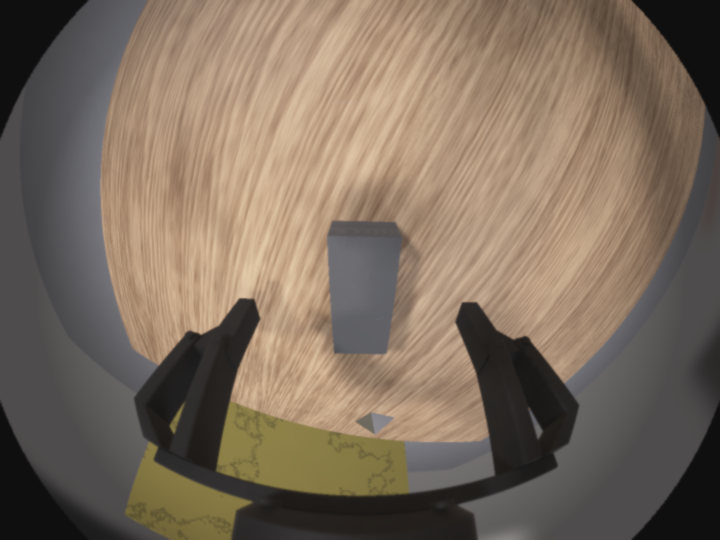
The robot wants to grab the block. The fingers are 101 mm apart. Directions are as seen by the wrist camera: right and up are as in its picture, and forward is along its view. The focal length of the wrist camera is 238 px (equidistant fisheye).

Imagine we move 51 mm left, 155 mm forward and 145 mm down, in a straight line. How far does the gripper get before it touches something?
About 133 mm

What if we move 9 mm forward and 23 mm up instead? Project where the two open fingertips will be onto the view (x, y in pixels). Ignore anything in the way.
(263, 264) and (452, 267)

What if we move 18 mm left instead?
(228, 307) and (425, 314)
